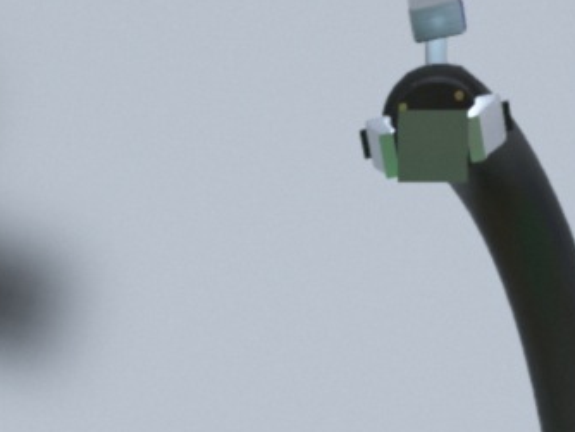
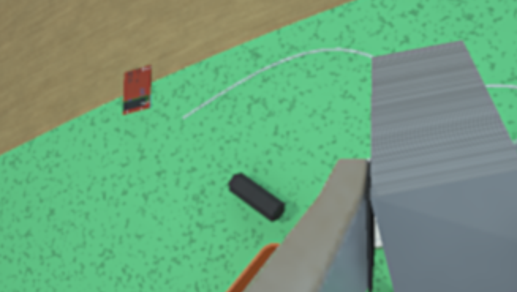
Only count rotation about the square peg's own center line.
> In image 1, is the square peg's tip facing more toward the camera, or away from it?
Toward
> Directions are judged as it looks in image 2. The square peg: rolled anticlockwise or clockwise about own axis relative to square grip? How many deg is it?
11 deg anticlockwise
